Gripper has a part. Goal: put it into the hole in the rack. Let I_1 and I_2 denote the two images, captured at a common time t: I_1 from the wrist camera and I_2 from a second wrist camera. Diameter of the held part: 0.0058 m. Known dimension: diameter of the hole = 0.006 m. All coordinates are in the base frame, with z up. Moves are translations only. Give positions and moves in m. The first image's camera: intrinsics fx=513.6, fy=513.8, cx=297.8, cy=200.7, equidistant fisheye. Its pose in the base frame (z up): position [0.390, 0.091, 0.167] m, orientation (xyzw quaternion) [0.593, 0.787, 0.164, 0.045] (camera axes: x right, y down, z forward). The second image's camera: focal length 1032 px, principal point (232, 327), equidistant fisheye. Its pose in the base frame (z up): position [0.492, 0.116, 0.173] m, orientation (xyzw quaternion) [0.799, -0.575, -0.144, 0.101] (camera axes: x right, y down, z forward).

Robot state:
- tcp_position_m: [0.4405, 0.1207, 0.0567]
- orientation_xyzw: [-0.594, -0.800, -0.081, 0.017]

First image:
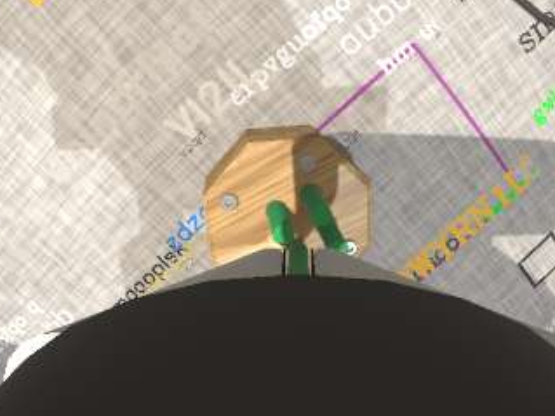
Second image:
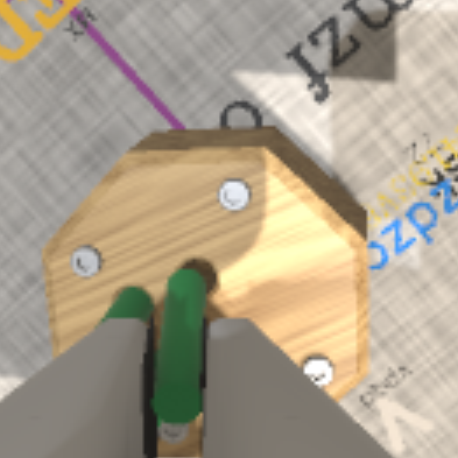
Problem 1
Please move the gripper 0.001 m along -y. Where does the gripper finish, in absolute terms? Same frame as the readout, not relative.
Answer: [0.4405, 0.1197, 0.0567]
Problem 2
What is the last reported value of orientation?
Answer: [-0.594, -0.800, -0.081, 0.017]
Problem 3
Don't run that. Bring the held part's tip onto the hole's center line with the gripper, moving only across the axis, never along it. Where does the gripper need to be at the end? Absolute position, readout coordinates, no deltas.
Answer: [0.4401, 0.1199, 0.0567]
